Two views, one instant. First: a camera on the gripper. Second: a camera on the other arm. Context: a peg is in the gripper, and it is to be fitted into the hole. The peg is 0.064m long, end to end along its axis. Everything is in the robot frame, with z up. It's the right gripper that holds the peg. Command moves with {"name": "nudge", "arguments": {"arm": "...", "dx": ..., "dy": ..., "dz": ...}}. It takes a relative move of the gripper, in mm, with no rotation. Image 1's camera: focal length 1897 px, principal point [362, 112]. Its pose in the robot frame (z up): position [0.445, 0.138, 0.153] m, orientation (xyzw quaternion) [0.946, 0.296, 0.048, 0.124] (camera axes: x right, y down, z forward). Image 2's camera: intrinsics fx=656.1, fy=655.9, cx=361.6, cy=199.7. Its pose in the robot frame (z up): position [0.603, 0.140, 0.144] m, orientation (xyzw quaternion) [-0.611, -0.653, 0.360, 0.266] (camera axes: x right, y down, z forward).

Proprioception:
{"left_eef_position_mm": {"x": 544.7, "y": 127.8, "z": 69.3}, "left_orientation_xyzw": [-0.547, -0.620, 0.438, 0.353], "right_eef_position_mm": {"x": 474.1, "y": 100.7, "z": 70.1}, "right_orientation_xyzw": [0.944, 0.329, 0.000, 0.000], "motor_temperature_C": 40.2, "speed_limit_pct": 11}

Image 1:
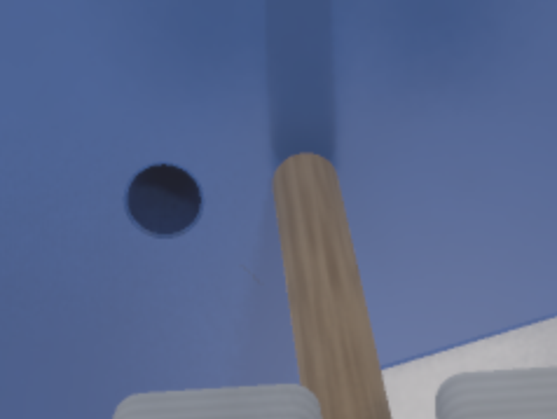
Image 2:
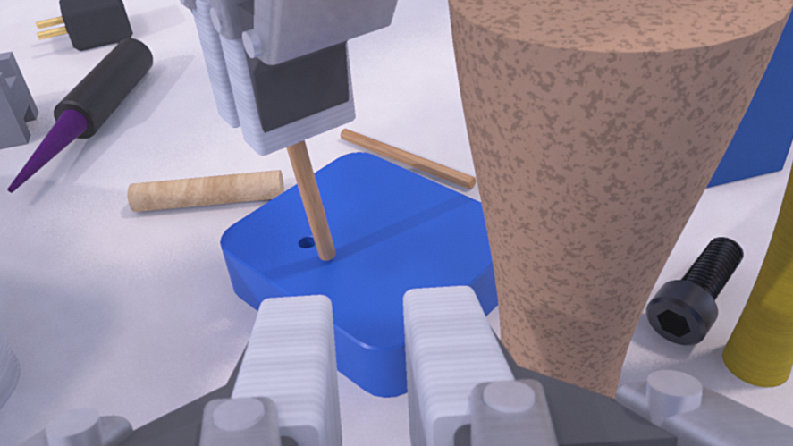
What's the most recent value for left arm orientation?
[-0.547, -0.620, 0.438, 0.353]
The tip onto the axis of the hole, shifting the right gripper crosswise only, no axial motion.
{"name": "nudge", "arguments": {"arm": "right", "dx": -7.5, "dy": -7.5, "dz": 0.0}}
